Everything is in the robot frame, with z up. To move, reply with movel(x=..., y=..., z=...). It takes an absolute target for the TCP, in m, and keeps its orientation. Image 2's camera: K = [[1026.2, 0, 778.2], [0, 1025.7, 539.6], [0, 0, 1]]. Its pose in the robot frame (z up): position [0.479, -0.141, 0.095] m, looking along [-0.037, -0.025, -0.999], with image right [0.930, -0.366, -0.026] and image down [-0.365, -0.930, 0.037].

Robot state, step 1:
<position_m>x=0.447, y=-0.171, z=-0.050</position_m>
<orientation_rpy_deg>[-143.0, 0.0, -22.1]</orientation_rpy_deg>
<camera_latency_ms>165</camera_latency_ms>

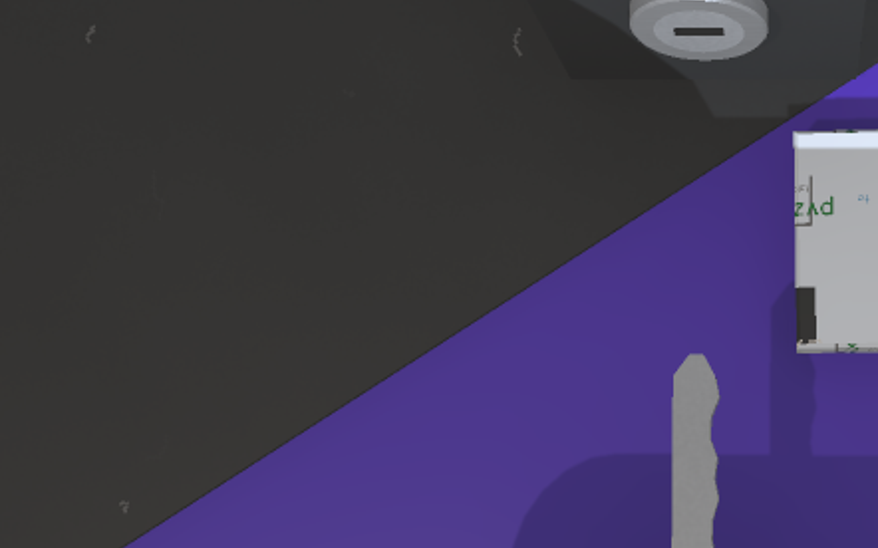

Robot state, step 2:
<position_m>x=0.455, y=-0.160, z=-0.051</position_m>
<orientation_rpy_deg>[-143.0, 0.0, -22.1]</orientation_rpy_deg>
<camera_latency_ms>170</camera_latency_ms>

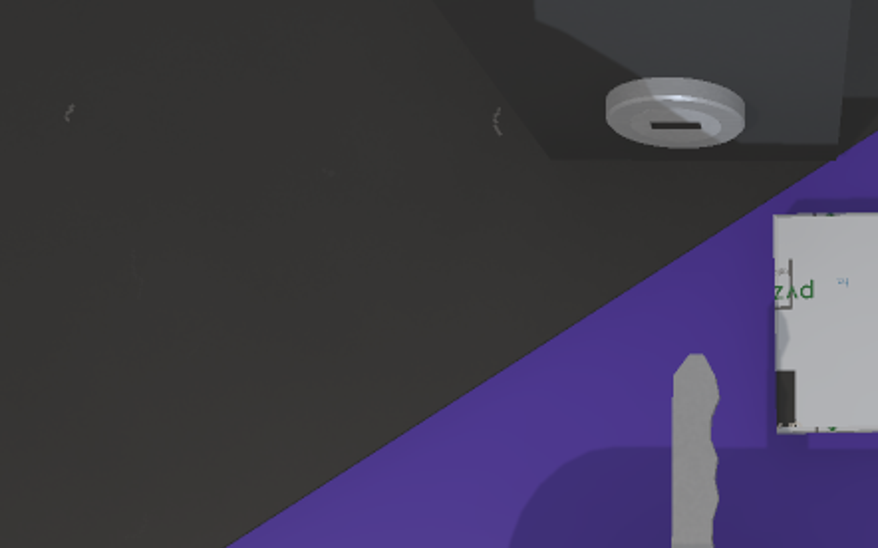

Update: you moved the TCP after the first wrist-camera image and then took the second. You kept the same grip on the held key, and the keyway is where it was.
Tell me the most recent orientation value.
[-143.0, 0.0, -22.1]

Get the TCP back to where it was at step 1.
movel(x=0.447, y=-0.171, z=-0.050)
